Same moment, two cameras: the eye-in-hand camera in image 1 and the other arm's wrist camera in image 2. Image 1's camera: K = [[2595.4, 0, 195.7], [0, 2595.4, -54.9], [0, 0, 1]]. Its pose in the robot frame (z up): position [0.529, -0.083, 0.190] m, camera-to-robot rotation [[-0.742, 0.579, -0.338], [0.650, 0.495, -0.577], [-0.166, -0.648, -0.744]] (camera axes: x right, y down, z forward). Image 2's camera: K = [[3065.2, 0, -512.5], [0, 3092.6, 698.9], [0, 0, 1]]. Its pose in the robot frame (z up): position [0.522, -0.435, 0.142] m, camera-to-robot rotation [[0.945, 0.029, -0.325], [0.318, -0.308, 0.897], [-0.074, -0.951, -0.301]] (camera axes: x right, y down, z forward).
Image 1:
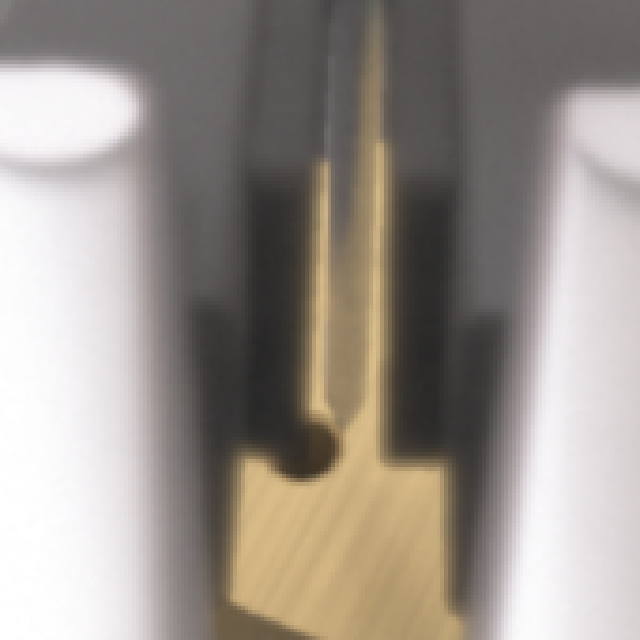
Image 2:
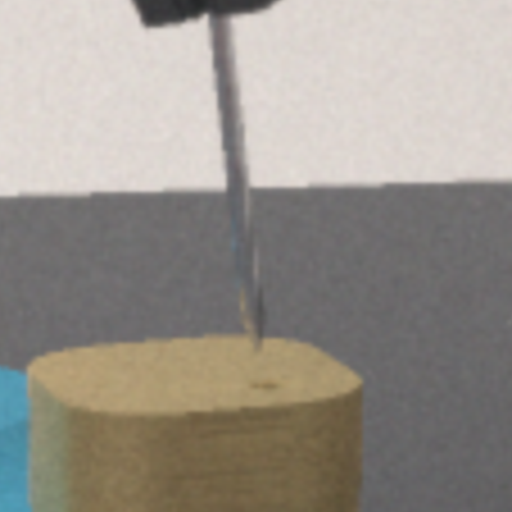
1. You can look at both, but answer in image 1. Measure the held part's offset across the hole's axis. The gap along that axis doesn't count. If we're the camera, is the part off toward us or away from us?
toward us
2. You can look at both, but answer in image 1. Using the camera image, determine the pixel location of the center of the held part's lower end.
(344, 429)
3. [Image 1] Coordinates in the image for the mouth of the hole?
(303, 446)
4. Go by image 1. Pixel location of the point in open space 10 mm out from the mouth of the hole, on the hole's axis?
(273, 338)
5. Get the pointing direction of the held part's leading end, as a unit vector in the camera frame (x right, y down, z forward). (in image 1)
[0.02, 0.67, 0.74]
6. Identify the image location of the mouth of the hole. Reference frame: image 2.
(269, 384)
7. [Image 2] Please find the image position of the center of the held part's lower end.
(257, 354)
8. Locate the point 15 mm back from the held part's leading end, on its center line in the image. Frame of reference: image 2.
(239, 195)
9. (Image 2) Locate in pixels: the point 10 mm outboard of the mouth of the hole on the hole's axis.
(269, 279)
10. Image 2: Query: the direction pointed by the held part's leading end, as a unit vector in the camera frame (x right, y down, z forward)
[0.16, 0.97, 0.19]
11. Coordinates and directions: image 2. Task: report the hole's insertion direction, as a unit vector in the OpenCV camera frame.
[0.07, 0.95, 0.30]
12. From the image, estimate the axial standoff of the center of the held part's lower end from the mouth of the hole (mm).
2.5
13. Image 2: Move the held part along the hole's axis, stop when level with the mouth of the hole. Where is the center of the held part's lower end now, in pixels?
(257, 380)
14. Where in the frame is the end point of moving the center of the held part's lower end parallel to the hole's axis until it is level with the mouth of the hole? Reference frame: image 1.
(350, 455)
